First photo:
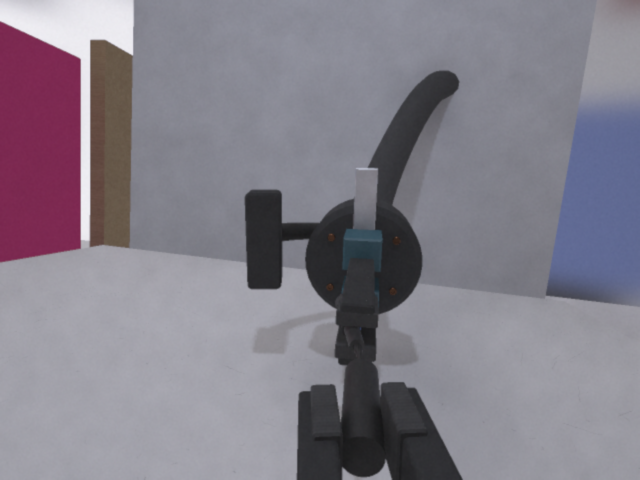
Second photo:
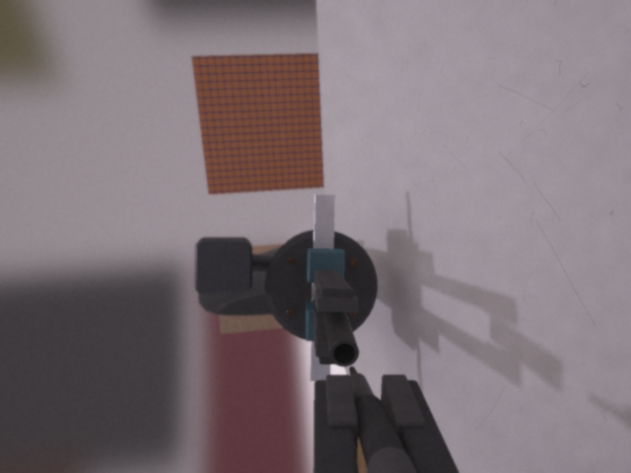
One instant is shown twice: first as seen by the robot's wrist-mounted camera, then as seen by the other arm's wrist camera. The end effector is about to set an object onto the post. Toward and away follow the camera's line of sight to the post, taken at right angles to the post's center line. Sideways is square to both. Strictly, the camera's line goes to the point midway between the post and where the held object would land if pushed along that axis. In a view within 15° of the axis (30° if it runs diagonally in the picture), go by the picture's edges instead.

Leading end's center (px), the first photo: (361, 373)
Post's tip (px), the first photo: (361, 360)
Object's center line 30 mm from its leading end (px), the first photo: (361, 444)
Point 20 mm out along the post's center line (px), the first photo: (372, 397)
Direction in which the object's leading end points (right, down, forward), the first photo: [0.11, -0.19, 0.98]
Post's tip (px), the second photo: (352, 369)
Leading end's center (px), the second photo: (344, 353)
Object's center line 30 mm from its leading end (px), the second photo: (335, 318)
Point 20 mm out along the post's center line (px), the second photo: (344, 347)
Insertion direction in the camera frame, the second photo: [0.05, 0.02, -1.00]
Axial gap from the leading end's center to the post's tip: 9.7 mm
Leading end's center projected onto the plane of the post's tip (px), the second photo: (348, 364)
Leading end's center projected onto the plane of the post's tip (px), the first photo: (356, 357)
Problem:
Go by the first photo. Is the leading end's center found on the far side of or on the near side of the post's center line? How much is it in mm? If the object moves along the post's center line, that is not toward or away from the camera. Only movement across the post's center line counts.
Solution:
Near side, 1.6 mm
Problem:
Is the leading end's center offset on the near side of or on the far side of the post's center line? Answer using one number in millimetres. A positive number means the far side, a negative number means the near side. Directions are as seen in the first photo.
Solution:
-1.6
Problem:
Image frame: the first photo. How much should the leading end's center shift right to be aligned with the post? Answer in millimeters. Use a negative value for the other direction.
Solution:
+1.1
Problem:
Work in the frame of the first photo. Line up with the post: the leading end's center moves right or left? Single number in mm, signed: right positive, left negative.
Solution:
+1.1
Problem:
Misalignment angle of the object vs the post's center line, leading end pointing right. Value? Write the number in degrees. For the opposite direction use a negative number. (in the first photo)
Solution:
+9
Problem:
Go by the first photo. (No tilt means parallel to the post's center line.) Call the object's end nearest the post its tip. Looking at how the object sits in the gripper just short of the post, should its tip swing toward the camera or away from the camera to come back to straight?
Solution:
Its tip should swing 3° toward the camera.
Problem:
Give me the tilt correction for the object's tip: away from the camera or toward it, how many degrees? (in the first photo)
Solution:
Toward the camera, 3°
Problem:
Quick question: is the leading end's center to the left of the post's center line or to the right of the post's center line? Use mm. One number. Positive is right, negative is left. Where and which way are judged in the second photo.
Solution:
-0.6
